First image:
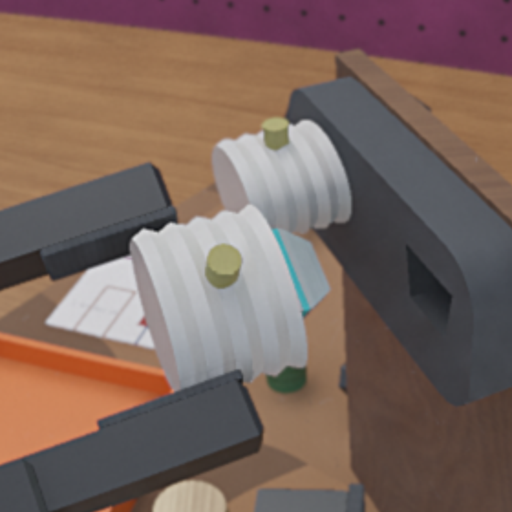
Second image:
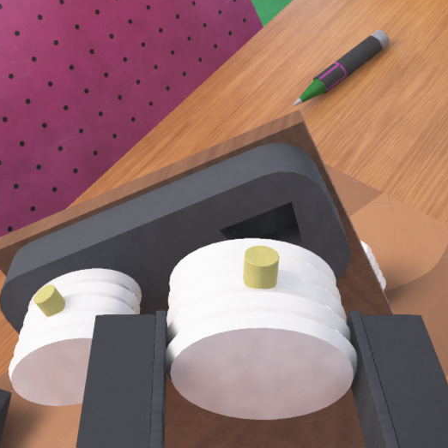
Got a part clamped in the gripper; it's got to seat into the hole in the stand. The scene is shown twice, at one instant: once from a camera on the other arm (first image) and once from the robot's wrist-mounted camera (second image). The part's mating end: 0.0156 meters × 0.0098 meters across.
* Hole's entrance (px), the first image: [427, 293]
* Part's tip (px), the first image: [317, 273]
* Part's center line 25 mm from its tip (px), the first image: [179, 310]
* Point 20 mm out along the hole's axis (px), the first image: [330, 324]
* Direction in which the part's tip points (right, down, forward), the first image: [0.87, -0.22, 0.43]
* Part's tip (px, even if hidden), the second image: [249, 258]
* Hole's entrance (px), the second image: [265, 234]
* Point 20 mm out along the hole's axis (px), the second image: [274, 294]
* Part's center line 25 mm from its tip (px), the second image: [259, 354]
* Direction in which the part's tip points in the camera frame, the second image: [0.03, -0.44, 0.90]
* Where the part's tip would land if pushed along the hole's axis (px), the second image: [242, 196]
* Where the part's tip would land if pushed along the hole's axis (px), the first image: [428, 240]

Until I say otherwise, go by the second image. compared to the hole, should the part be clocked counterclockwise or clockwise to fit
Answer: counterclockwise

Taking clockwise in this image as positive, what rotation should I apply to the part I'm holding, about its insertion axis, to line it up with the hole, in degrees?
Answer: -27.2°

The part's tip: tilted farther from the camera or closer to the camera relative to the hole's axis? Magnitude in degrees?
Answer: Farther, 2.4 degrees

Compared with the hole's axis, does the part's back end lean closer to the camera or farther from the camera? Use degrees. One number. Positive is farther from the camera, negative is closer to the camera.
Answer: -2.4

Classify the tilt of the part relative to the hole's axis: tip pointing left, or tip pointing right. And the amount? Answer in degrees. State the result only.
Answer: Right, 0.6 degrees

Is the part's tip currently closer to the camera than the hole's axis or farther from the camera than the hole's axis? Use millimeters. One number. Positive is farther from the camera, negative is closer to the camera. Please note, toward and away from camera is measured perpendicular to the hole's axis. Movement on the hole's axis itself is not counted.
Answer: -11.4

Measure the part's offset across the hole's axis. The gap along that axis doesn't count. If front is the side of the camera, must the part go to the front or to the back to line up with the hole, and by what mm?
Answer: To the back, 11.4 mm.

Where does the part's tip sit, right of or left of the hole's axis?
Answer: Left

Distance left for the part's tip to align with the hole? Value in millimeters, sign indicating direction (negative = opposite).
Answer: -3.9

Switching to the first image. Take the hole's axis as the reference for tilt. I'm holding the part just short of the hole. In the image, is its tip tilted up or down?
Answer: Down

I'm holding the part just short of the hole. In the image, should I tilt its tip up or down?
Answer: Up
